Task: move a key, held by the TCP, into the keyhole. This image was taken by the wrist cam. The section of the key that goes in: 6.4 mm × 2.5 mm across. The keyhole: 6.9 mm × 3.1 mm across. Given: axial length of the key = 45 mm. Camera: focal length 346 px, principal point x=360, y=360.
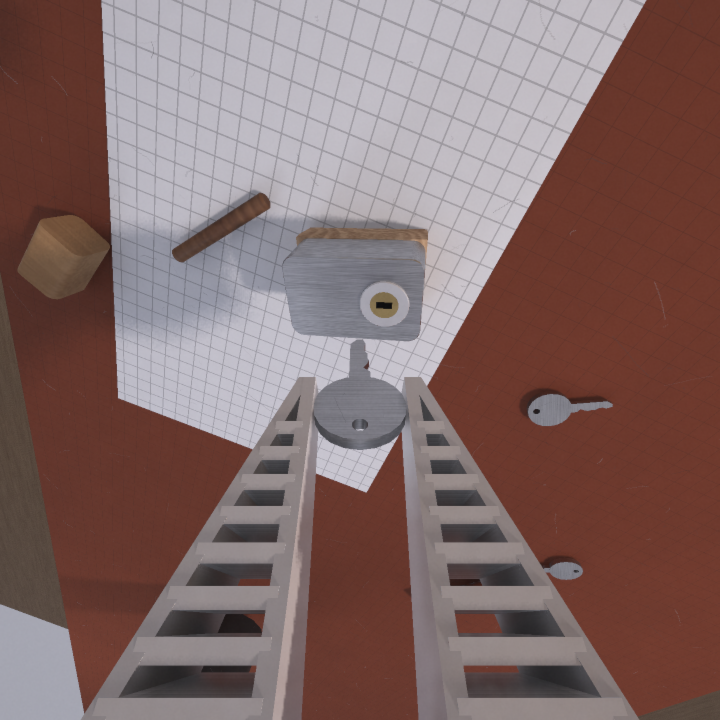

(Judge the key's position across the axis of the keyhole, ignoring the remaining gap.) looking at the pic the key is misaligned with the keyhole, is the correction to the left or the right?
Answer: to the right
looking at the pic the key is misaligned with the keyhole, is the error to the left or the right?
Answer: to the left
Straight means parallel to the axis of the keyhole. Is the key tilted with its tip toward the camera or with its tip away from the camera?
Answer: It's tilted 4° with its tip away from the camera.
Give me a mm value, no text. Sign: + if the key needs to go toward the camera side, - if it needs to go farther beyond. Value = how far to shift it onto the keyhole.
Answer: -2.6
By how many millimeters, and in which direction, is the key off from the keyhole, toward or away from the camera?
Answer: 2.6 mm toward the camera
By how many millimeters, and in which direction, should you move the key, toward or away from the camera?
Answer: 2.6 mm away from the camera
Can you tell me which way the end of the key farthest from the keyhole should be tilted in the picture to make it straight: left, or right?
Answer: Left
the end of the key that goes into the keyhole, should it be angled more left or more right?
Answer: right
